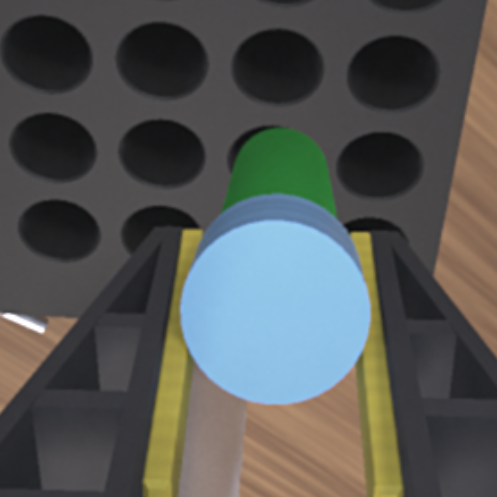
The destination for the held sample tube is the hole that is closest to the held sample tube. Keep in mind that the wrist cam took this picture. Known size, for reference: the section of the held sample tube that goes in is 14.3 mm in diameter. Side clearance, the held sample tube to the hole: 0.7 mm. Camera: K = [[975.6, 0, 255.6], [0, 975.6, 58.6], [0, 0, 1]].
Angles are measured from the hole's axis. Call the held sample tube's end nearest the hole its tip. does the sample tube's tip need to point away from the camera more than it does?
no
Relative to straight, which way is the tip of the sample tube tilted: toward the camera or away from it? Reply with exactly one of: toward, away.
away
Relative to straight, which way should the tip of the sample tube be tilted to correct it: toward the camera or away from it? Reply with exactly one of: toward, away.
toward
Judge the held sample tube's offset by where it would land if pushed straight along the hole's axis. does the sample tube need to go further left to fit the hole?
yes
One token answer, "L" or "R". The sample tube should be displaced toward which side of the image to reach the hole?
L
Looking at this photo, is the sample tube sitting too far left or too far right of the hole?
It's sitting too far right.
